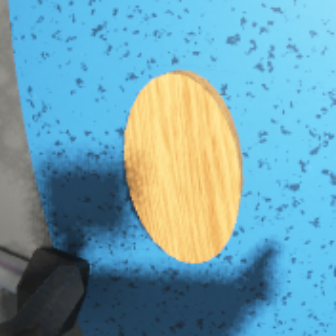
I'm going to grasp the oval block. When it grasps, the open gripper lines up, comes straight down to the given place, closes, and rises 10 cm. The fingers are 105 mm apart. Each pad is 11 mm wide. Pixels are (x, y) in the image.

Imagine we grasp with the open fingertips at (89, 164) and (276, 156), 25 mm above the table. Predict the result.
The fingers miss it, and close on air.
